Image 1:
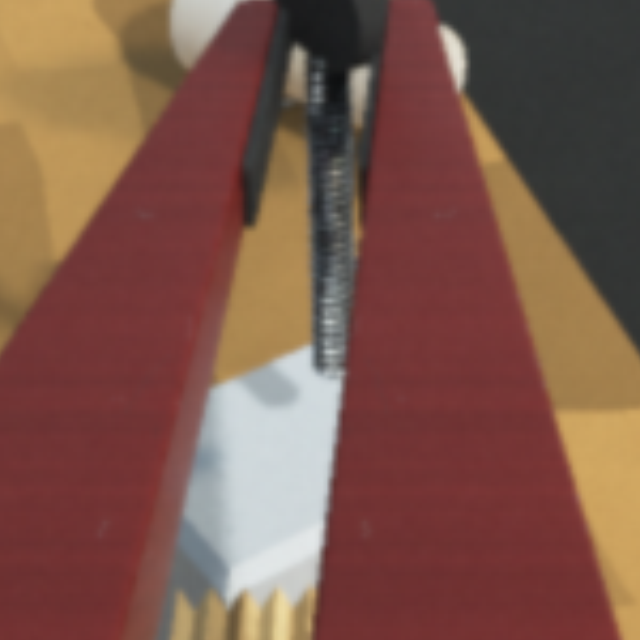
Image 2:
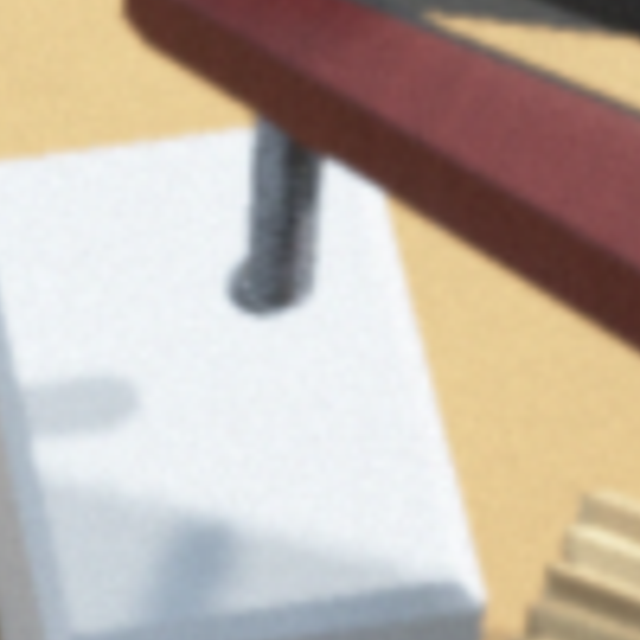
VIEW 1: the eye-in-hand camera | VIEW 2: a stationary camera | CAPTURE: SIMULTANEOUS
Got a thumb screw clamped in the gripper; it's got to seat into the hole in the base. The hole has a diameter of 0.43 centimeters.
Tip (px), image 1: (335,365)
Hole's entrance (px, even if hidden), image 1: (394,424)
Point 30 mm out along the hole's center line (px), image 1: (391,121)
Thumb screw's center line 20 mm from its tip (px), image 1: (330,158)
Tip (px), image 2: (279,284)
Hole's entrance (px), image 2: (262,286)
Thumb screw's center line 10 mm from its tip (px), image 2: (287,172)
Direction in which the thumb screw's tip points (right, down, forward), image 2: [-0.02, 0.53, 0.85]
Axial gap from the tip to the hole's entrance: 8 mm
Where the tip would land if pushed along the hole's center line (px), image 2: (273,373)
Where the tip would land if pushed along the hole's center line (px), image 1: (336,447)
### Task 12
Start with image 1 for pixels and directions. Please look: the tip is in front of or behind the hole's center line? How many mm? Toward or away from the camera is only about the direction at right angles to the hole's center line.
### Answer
3 mm in front
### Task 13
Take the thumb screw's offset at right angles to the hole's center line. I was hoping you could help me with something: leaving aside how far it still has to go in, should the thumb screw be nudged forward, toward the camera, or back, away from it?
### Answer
back
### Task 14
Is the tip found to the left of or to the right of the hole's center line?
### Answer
Left
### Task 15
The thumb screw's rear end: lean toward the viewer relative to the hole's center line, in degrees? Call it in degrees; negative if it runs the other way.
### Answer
0
